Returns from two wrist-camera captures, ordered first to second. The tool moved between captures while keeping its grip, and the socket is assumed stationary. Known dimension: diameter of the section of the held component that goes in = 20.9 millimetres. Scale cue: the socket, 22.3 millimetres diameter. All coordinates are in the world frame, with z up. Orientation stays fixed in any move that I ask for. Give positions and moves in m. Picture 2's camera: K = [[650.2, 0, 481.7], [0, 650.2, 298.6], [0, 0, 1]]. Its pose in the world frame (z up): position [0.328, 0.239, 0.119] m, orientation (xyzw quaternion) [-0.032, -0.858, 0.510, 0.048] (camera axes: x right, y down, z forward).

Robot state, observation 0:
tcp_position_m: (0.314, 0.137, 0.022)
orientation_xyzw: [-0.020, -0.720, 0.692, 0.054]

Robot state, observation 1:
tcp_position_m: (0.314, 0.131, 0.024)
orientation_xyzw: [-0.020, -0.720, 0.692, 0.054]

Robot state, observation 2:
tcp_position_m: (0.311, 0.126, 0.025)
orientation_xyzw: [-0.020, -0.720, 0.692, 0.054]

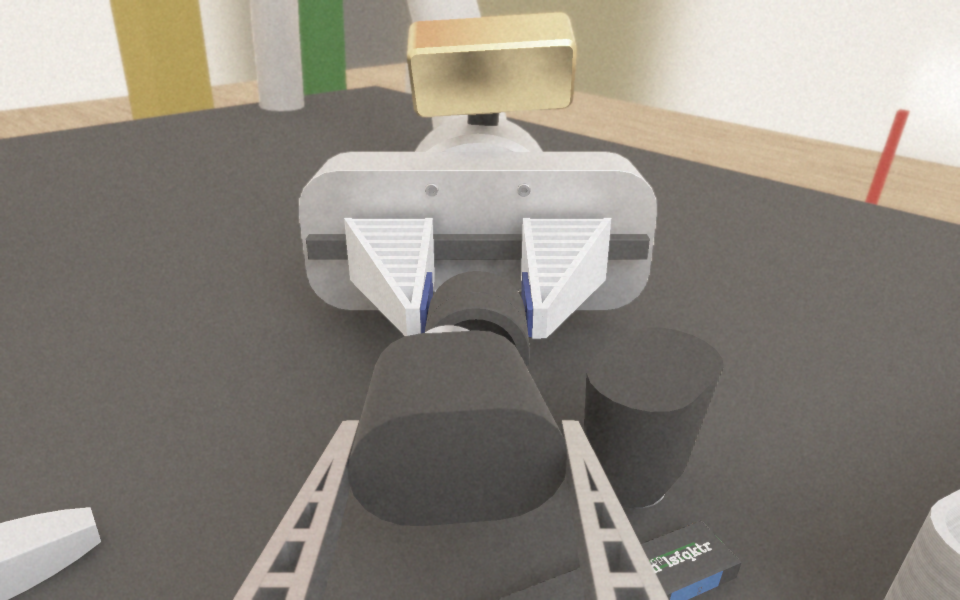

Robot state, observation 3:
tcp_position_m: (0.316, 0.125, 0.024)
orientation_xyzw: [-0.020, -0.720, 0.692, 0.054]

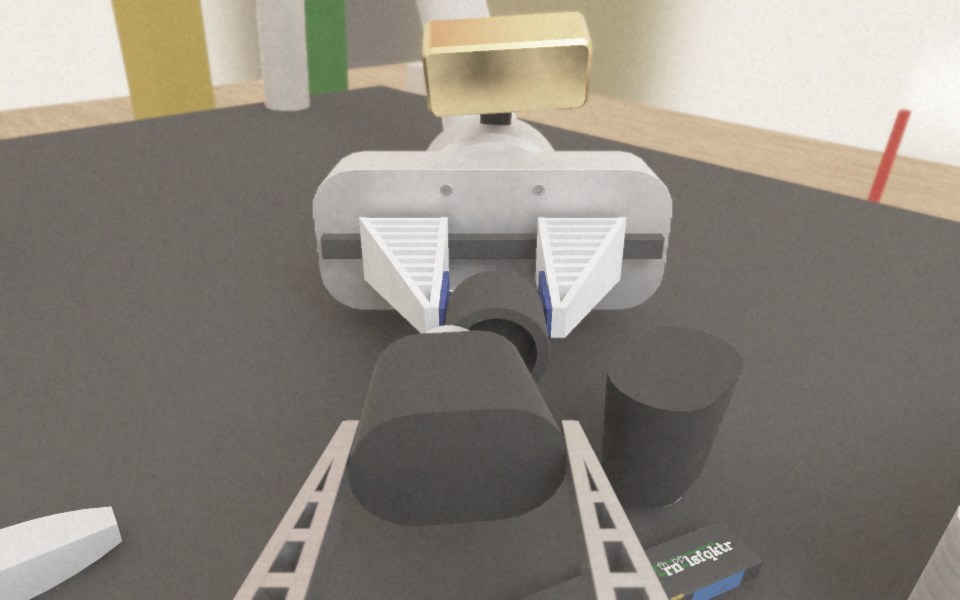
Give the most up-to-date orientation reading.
[-0.020, -0.720, 0.692, 0.054]
